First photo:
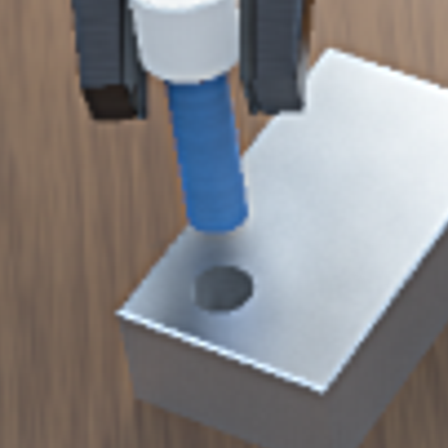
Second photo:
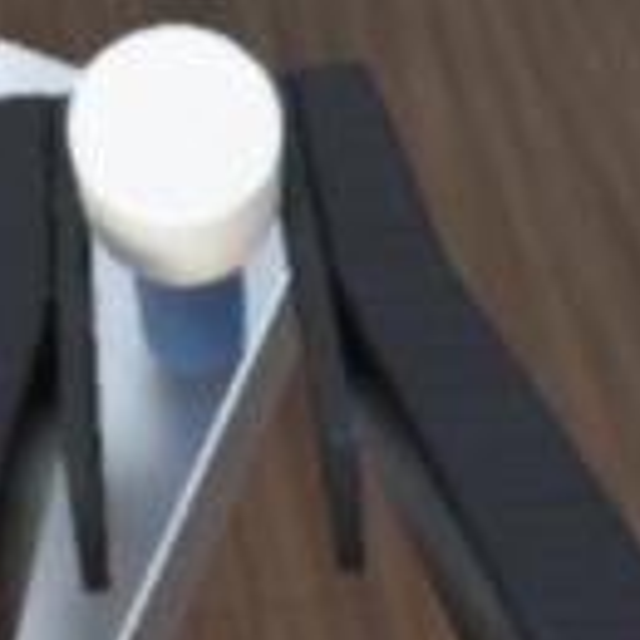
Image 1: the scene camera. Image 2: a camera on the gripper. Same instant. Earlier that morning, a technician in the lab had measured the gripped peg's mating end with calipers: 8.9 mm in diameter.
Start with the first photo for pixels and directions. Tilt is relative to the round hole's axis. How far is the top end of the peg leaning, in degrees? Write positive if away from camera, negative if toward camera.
+7°
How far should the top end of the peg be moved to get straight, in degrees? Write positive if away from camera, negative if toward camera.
-7°
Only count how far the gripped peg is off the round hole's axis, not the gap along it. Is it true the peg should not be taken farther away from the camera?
Yes
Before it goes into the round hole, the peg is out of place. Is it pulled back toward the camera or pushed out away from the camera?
Pushed out
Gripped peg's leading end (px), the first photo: (218, 214)
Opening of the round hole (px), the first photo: (222, 289)
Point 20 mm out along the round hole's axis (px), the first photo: (204, 193)
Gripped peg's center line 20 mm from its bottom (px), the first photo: (200, 105)
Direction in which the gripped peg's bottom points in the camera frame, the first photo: [0.02, 0.71, 0.71]
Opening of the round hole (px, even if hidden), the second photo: (173, 211)
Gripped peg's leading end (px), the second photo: (192, 321)
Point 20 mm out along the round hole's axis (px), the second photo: (160, 93)
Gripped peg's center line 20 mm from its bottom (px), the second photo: (184, 236)
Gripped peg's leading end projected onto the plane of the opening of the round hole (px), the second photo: (194, 337)
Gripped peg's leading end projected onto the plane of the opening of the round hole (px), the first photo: (220, 228)
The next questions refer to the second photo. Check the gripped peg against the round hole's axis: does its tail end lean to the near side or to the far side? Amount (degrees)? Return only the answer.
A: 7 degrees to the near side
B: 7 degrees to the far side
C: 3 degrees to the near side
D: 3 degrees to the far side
A
